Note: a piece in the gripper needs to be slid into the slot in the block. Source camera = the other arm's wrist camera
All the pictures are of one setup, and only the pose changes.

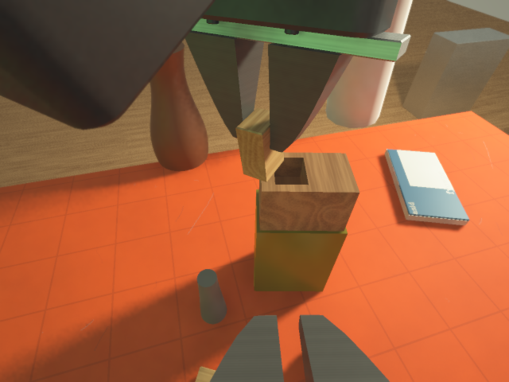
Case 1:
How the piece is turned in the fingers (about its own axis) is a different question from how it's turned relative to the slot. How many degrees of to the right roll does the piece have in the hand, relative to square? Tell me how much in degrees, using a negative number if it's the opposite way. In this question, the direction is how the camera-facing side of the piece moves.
0
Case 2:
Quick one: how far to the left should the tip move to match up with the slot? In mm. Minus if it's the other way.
-14.7
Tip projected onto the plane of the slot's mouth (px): (263, 174)
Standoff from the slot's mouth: 5.3 mm

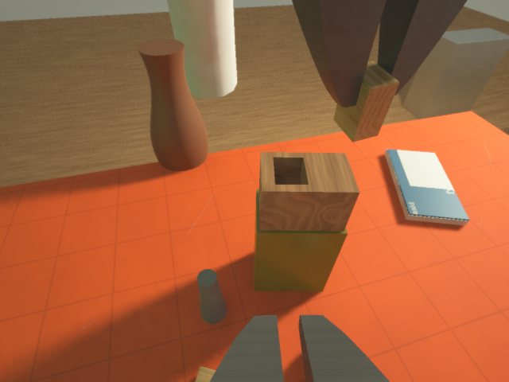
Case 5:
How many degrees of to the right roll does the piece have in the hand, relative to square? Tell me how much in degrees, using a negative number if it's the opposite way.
0
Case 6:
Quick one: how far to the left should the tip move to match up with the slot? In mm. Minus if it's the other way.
28.9
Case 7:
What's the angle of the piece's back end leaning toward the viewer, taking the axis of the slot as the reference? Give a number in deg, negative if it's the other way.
6
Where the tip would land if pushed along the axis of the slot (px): (342, 165)
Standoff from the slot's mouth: 25.8 mm

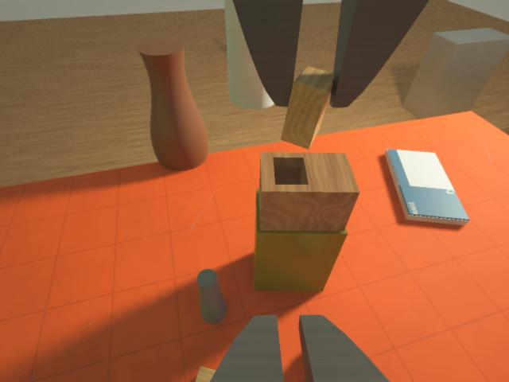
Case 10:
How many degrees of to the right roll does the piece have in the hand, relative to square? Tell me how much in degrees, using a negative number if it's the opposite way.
-24
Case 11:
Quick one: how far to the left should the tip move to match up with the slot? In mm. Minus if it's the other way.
2.5
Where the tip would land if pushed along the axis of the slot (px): (294, 172)
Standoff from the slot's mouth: 25.2 mm

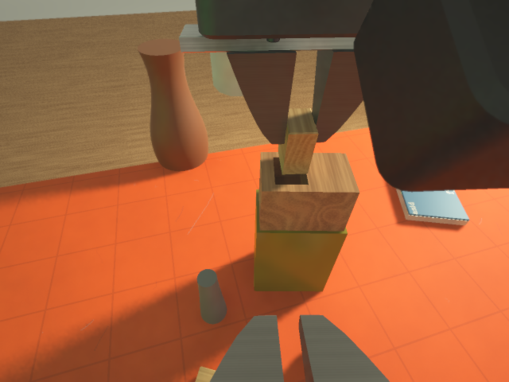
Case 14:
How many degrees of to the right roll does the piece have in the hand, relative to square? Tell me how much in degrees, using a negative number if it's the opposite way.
0
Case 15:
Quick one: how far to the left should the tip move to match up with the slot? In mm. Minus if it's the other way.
0.5
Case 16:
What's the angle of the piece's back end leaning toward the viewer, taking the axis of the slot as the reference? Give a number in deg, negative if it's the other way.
6
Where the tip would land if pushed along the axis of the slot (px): (291, 164)
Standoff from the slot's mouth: 2.2 mm

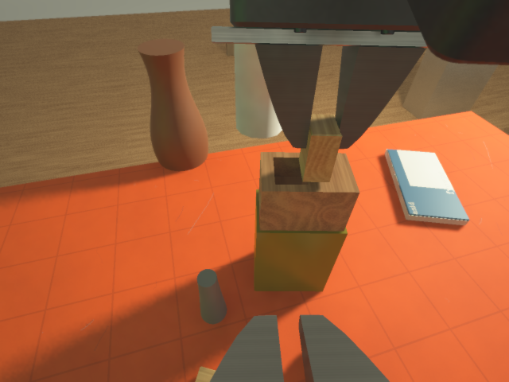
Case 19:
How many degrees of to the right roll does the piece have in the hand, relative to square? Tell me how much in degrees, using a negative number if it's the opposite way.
0
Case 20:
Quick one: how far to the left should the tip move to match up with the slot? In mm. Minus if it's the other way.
13.1
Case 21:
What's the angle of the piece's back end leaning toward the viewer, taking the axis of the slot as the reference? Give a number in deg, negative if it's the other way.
-2
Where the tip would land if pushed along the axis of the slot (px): (312, 173)
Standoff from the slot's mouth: 1.9 mm
